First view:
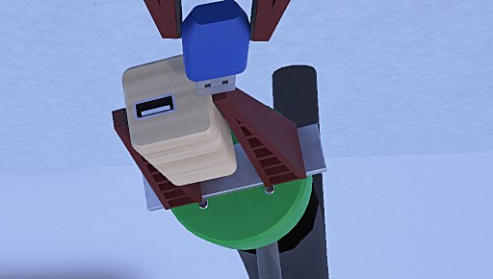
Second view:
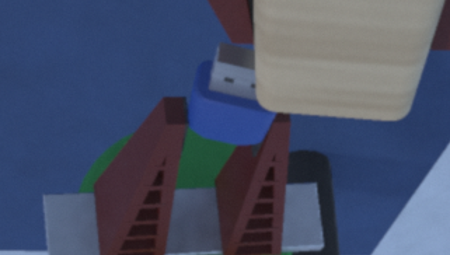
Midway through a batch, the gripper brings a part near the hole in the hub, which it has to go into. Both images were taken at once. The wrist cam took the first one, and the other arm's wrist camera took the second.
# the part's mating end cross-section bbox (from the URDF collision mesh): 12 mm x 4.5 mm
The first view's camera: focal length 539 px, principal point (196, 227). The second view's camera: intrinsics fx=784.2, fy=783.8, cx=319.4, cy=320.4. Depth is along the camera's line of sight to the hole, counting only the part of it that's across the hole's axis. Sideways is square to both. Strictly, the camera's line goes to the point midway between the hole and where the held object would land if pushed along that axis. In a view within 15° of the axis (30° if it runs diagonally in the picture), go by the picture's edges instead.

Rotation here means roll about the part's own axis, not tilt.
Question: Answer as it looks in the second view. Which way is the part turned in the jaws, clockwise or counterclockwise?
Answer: clockwise

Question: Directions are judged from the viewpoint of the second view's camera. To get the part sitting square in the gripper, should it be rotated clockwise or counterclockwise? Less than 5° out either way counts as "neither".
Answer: counterclockwise
